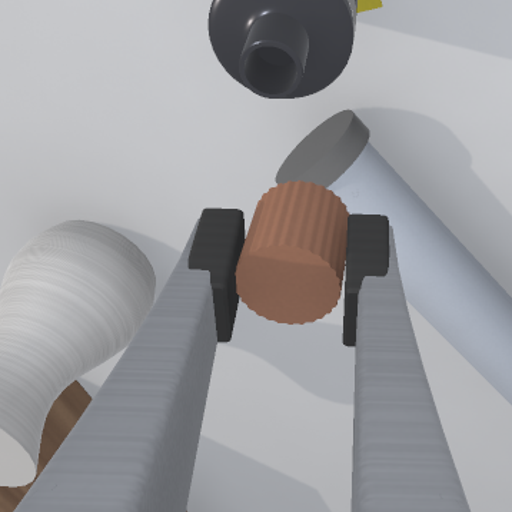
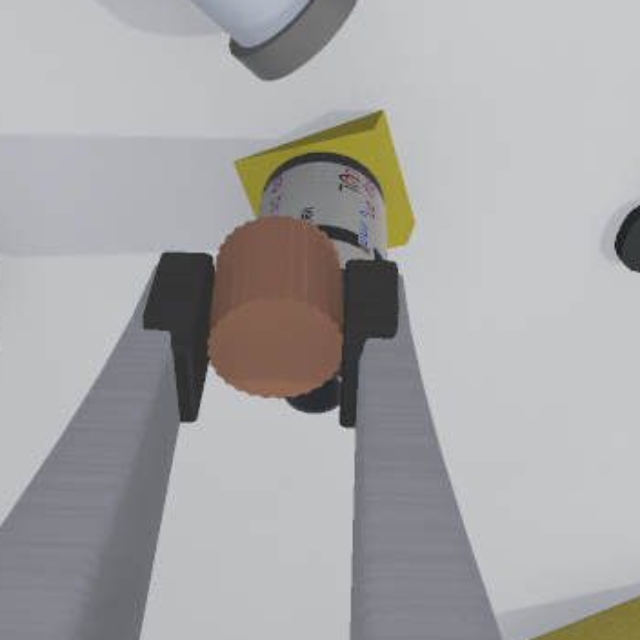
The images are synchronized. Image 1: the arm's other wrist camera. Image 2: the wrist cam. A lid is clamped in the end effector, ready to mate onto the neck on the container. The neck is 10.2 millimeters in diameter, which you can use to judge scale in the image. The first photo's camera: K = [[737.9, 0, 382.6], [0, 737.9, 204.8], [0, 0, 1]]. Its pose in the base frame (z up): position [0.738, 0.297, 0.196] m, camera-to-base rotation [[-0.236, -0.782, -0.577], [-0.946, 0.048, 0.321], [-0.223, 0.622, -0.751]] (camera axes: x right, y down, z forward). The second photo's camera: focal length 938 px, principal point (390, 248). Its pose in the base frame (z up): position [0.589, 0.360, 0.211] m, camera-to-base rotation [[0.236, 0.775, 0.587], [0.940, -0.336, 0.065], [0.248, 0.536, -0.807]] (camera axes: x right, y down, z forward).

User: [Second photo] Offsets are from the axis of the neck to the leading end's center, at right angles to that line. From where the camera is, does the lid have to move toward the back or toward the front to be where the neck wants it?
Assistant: back
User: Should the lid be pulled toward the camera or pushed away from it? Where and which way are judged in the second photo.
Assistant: pushed
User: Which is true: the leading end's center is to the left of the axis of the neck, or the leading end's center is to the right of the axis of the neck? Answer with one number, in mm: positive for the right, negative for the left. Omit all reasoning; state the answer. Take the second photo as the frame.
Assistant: -6.6
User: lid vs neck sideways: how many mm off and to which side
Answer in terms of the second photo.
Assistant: 6.6 mm, left
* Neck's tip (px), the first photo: (270, 70)
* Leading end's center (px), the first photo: (303, 220)
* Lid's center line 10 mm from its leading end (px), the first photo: (294, 256)
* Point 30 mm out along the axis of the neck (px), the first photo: (239, 178)
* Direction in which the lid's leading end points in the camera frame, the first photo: [0.06, -0.59, 0.80]
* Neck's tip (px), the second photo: (314, 392)
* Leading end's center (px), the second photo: (278, 265)
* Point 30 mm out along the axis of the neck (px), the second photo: (306, 554)
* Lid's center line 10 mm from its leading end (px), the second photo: (277, 312)
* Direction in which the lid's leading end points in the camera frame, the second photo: [-0.08, -0.60, 0.80]
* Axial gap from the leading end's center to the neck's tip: 2.7 mm
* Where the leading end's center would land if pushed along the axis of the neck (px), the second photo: (279, 253)
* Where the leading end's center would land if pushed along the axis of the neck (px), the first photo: (304, 211)
